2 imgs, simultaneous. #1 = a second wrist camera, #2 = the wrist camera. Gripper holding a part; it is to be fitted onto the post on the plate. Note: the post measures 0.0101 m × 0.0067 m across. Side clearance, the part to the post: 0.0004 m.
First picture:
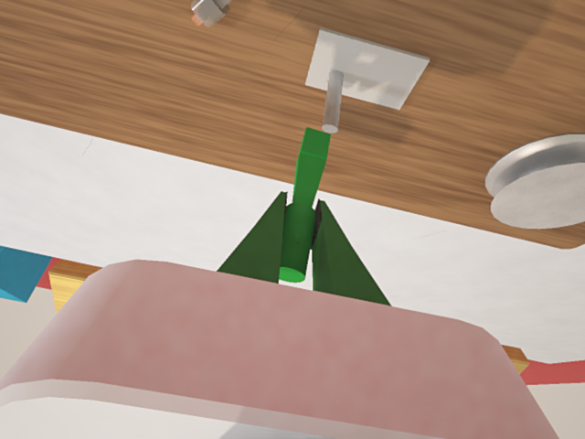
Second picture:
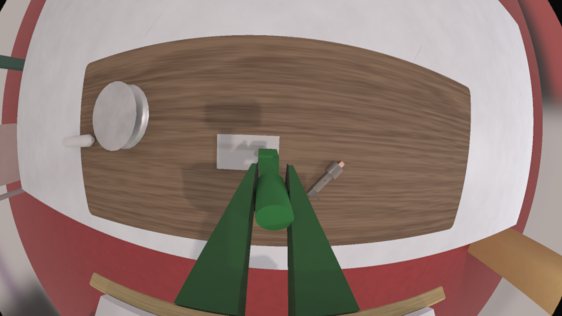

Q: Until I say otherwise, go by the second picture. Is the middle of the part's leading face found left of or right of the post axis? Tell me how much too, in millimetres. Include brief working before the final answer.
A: Leading end at (267, 155), post at (259, 153)
Gap along the axis ≈ 10.2 mm
Pushed straight on, it lands at (267, 154)
Its miss has a component of 8.5 px right
Scale that way ≈ 1.13 px/mm
Offset = 8.5 / 1.13 = 7.5 mm
=> 7.5 mm right
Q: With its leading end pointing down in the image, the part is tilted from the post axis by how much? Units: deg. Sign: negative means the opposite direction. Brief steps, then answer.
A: Leading end at (267, 155)
50 mm back along its center line: (269, 177)
If it were straight, that would be at (265, 166)
The difference has a component of 11.6 px down in the image
At about 1.68 px/mm, that's 11.6 / 1.68 = 6.9 mm
Its rear end leans asin(6.9 / 50) = 8° that way, so its leading end points up in the image
=> -8
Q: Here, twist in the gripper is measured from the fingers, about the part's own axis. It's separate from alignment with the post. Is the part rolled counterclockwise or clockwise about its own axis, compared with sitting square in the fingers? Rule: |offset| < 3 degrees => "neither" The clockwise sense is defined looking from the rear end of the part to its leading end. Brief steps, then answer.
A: Across its leading end, its midline runs from (258, 155) to (276, 155)
Square in the fingers, that would run from (258, 155) to (276, 155)
So it's rolled about 0°
=> neither
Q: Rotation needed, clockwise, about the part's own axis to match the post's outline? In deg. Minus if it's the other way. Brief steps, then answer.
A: Across its leading end, its midline runs from (258, 155) to (276, 155)
Matched to the post, that would run from (258, 155) to (276, 155)
So it's rolled about 0°
=> 0
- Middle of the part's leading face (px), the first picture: (316, 137)
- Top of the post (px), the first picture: (329, 128)
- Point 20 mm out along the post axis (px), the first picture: (326, 153)
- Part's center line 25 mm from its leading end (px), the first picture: (310, 165)
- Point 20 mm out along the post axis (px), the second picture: (257, 156)
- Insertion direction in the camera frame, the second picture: [-0.03, -0.15, 0.99]
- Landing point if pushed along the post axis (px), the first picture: (318, 125)
